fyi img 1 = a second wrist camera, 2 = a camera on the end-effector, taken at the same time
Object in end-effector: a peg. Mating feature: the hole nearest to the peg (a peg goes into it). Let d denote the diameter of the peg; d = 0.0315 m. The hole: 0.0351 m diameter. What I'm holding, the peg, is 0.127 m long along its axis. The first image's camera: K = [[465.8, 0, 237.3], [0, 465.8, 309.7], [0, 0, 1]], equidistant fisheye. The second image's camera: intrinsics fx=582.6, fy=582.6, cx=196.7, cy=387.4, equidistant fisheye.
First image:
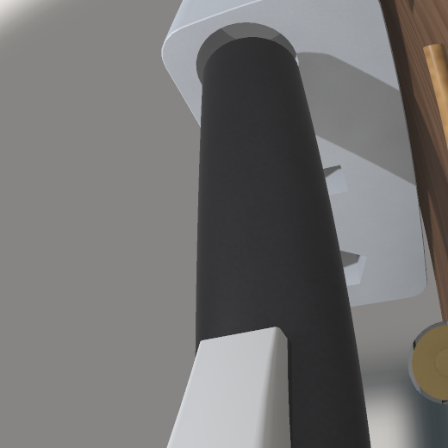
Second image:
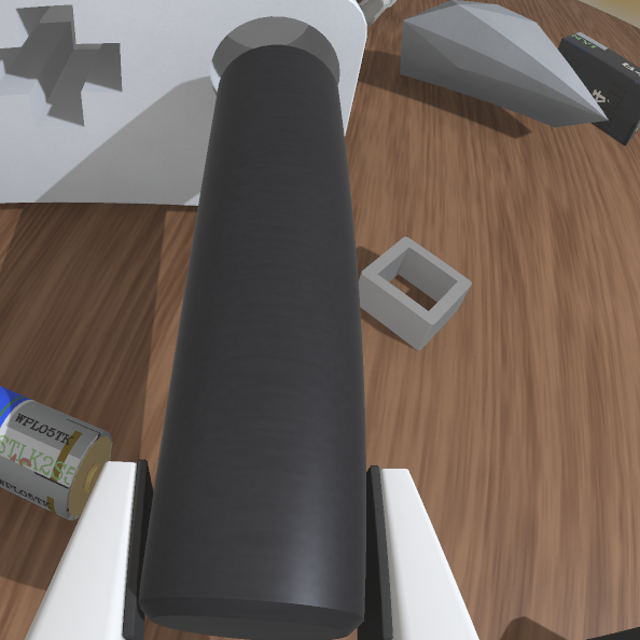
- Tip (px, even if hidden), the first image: (251, 75)
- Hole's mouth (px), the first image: (247, 67)
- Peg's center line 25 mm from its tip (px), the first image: (255, 119)
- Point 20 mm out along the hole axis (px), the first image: (244, 97)
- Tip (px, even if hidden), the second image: (278, 93)
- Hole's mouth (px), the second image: (275, 74)
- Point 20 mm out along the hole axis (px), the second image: (280, 109)
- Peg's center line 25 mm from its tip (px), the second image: (277, 148)
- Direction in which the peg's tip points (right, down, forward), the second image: [0.11, -0.87, 0.49]
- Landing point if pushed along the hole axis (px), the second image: (276, 80)
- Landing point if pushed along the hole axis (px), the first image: (251, 65)

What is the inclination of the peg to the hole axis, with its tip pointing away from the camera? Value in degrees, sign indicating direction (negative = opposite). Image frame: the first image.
-2

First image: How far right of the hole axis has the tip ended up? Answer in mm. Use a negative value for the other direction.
+1

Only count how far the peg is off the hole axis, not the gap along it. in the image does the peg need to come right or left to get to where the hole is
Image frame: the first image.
left

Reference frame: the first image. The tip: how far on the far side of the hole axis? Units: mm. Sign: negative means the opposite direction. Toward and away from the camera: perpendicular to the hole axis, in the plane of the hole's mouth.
-1

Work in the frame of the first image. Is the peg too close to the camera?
Yes.

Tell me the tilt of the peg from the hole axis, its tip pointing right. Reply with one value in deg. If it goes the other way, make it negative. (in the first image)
-5
